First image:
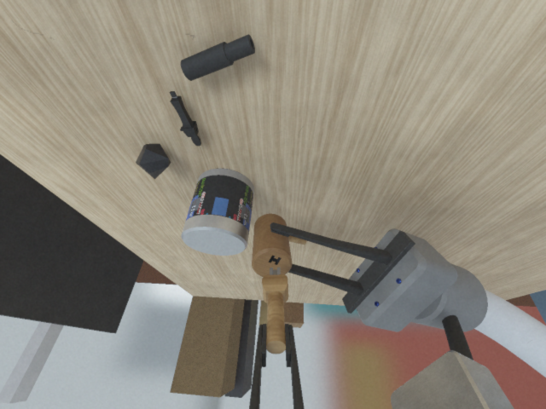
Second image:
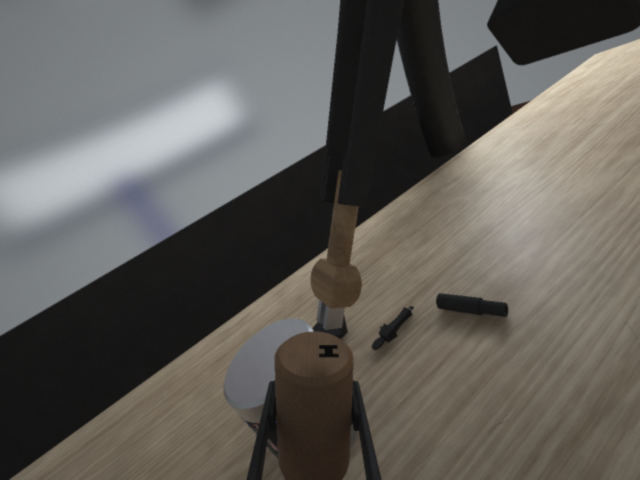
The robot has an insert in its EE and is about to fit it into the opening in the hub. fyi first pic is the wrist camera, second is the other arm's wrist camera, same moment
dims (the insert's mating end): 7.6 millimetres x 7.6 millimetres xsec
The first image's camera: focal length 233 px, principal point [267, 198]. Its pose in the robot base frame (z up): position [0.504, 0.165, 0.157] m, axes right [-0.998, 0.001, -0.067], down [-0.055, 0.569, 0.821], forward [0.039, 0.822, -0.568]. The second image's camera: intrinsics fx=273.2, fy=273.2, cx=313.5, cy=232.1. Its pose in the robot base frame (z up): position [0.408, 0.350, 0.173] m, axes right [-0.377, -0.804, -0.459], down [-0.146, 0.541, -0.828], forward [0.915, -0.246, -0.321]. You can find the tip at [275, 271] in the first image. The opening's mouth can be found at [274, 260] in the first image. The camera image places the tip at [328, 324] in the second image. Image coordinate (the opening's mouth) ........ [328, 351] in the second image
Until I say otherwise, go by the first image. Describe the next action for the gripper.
Tilt the insert's back end 9° away from the camera, pivoting on its tip. Turn it 27° clockwise, as seen from its back end. Then push it straight in.

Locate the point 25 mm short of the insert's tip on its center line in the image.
[275, 295]

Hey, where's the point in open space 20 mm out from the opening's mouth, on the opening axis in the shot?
[275, 279]

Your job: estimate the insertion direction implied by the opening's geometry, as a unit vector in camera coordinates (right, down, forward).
[-0.01, -0.46, 0.89]

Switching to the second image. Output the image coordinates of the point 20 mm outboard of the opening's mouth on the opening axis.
[329, 307]

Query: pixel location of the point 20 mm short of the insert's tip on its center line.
[335, 277]

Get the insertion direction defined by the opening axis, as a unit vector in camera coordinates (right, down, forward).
[0.00, 0.97, 0.23]

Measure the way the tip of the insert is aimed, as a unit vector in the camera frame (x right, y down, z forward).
[-0.13, 0.98, 0.14]

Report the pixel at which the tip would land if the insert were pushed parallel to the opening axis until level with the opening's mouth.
[328, 350]

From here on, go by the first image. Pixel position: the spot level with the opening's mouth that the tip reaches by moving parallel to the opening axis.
[274, 260]
